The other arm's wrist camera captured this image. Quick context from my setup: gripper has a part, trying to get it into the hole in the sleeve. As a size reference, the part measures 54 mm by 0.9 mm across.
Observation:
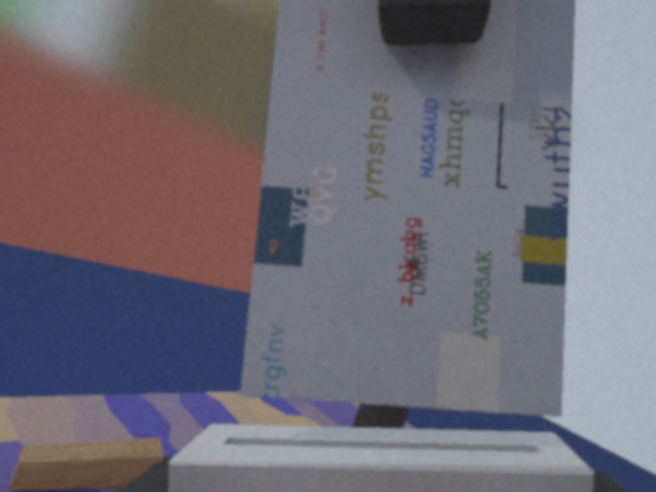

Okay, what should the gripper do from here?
Swing the part's back end 2° left and 6° closer to the camera, pivoting on its tip. Shift the part 3.2 mm left and 3.1 mm farther from the camera. Then push it straight in.
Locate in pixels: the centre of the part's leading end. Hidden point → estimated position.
(401, 405)
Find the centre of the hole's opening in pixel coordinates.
(382, 445)
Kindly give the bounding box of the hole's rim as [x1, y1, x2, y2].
[222, 437, 541, 452]
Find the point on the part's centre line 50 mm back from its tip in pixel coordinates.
(420, 120)
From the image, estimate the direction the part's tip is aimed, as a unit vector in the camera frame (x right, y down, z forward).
[-0.07, 0.99, -0.08]
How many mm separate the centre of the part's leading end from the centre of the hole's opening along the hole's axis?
8.3 mm
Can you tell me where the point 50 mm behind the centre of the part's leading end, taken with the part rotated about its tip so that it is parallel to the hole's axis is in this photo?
(409, 107)
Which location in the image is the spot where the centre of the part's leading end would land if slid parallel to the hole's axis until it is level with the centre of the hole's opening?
(400, 454)
